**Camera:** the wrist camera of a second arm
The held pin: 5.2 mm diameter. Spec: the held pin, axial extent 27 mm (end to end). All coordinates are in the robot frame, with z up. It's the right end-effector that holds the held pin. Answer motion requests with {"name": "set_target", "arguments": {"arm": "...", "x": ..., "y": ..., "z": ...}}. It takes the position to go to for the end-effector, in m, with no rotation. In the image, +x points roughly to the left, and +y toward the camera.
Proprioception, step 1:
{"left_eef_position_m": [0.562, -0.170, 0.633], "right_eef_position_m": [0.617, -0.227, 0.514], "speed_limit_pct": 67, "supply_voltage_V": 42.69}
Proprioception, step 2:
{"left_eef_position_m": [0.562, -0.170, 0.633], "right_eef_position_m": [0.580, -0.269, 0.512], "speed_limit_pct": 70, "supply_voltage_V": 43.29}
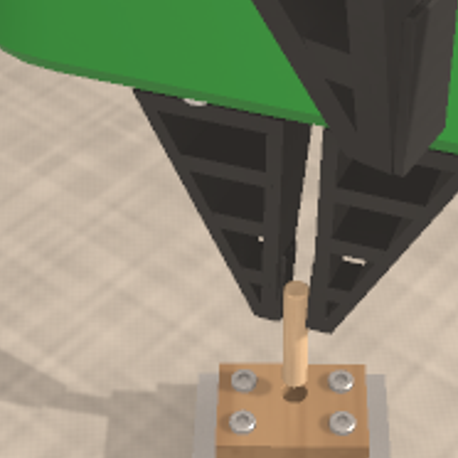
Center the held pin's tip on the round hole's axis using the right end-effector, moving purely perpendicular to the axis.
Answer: {"name": "set_target", "arguments": {"arm": "right", "x": 0.580, "y": -0.269, "z": 0.512}}

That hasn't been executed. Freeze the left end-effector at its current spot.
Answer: {"name": "set_target", "arguments": {"arm": "left", "x": 0.562, "y": -0.170, "z": 0.633}}
